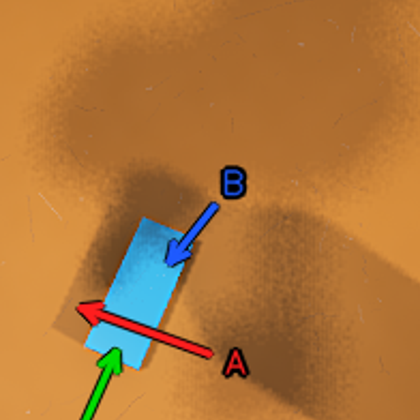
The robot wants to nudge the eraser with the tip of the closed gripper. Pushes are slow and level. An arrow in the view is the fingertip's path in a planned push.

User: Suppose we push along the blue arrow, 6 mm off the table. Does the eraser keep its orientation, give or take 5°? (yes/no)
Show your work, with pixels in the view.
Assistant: The push goes from (214, 206) to (170, 261).
In the view, it goes mostly down.
The center of mass is at (140, 294).
The push's line passes through the center of mass.
Pushing down, through the center of mass, slides it with almost no turn.
Answer: yes
